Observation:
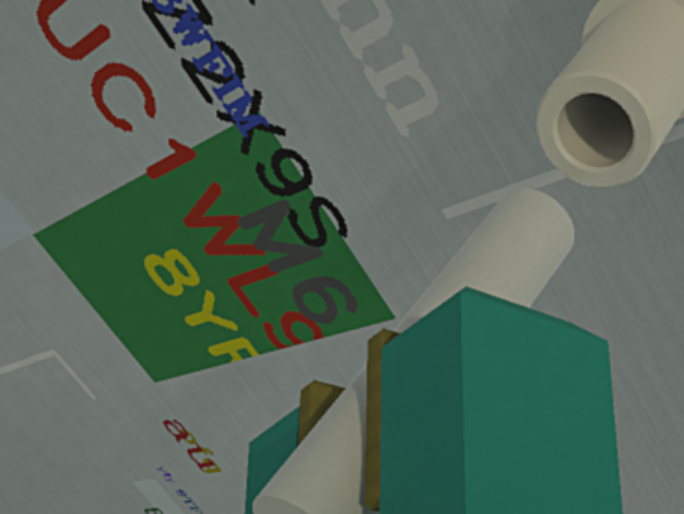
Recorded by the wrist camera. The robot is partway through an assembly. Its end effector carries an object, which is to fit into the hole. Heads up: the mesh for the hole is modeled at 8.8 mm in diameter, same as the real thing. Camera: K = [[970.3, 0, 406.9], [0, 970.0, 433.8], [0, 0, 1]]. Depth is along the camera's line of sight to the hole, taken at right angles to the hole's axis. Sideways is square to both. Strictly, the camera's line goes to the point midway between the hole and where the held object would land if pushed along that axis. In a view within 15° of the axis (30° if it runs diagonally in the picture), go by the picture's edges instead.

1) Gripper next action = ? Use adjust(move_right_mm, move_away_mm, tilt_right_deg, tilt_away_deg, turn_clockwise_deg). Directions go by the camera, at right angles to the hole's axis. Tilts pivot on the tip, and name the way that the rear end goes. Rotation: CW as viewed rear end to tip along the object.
adjust(-0.7, -0.3, 1, -5, 0)
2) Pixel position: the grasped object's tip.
(534, 225)
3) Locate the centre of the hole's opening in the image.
(593, 133)
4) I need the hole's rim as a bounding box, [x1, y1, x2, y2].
[556, 95, 632, 169]
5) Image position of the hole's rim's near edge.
(614, 103)
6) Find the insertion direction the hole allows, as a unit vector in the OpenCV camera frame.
[0.46, -0.66, 0.59]
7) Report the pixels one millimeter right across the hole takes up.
9.1
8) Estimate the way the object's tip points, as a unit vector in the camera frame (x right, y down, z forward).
[0.51, -0.68, 0.52]
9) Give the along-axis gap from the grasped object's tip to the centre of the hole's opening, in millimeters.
17.8 mm
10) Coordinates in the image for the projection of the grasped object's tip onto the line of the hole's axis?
(530, 219)
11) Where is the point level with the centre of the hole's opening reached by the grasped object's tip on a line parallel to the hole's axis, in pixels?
(597, 139)
